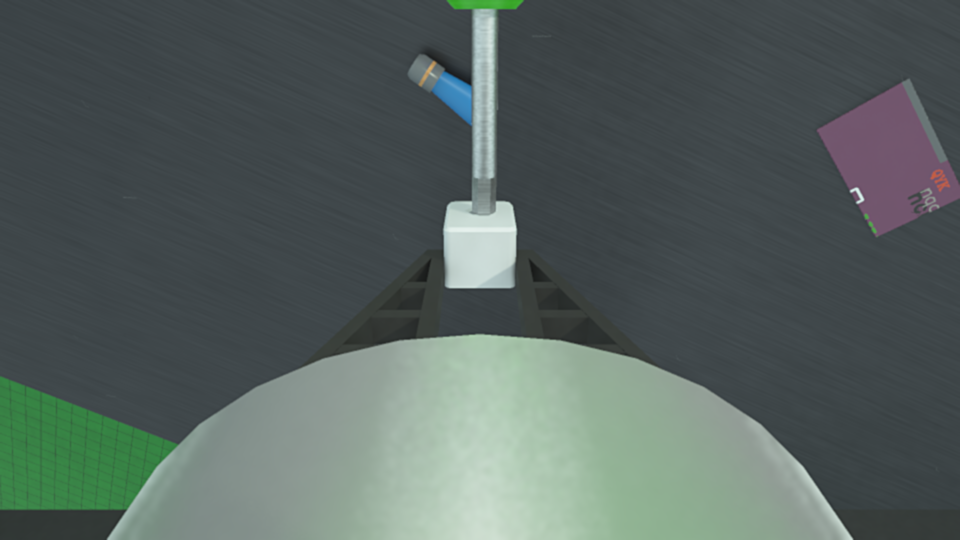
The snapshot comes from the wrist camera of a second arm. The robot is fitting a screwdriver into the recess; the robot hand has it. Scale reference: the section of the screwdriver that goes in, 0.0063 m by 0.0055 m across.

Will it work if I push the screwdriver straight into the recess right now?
Not yet. Move the screwdriver 0.8 mm left and 2.6 mm away from the camera. Then slide it straight in.
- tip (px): [483, 212]
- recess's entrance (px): [480, 210]
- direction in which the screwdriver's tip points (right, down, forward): [0.00, 0.92, 0.38]
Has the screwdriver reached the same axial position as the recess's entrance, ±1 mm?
yes
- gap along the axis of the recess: 0.2 mm
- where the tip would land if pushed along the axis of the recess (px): [483, 213]
